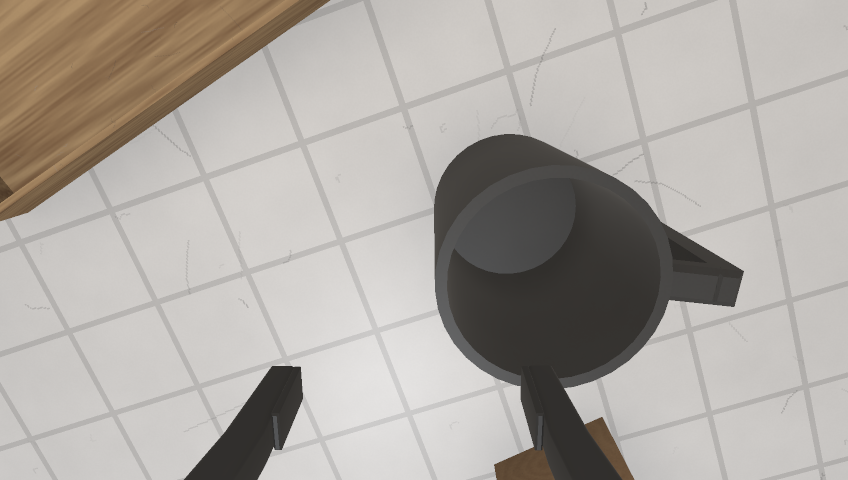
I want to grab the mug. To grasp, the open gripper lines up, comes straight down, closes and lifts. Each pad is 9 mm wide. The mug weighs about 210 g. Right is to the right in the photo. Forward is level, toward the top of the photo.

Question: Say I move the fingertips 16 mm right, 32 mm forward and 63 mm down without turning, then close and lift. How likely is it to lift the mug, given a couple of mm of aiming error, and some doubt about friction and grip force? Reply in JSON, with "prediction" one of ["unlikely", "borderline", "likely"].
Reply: {"prediction": "likely"}

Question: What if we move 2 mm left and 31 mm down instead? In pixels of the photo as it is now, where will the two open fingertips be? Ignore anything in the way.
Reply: [319, 330] and [500, 329]

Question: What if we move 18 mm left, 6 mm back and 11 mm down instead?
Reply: [249, 379] and [449, 379]
